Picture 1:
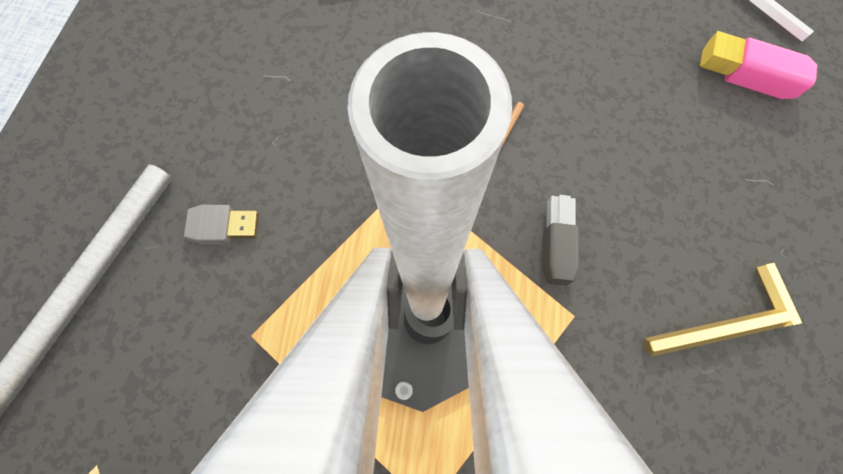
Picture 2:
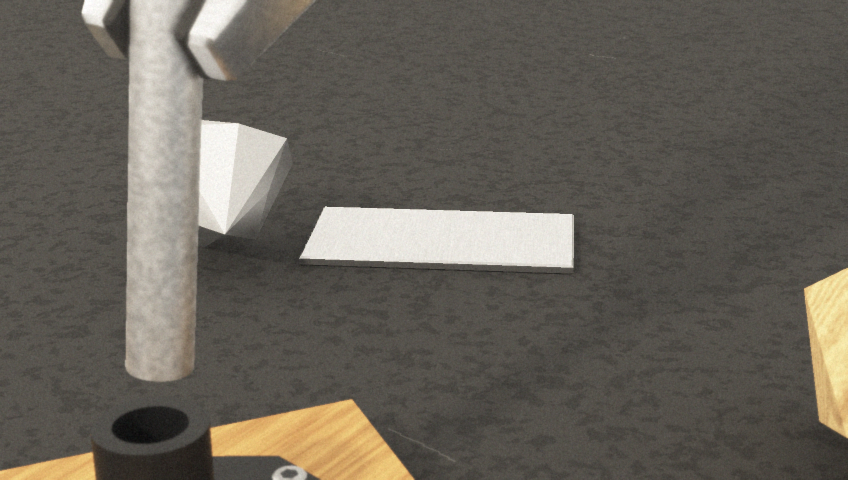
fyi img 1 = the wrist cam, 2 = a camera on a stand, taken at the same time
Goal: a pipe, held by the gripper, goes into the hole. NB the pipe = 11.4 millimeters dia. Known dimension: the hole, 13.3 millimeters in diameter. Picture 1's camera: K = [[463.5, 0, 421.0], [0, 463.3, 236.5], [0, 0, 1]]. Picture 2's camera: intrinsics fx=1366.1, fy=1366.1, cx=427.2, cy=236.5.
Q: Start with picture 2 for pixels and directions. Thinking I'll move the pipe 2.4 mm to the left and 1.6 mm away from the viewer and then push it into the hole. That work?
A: Not yet. Swing the pipe's upper end 6 deg to the left, pivoting on its tip. Then make that move, and slide it straight in.
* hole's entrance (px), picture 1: x=432, y=308
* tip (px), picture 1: x=426, y=303
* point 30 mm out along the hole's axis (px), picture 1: x=440, y=291
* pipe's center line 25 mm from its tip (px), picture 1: x=426, y=294
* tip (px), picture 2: x=159, y=366
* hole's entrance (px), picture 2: x=150, y=424
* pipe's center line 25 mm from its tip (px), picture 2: x=163, y=227
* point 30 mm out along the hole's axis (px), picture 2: x=135, y=265
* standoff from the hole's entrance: 11.7 mm
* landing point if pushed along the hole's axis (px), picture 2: x=165, y=427
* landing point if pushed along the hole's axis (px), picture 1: x=424, y=309

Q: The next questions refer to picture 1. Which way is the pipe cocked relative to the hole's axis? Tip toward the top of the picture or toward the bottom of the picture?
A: up

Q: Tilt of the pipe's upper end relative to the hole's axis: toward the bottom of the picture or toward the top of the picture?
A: down
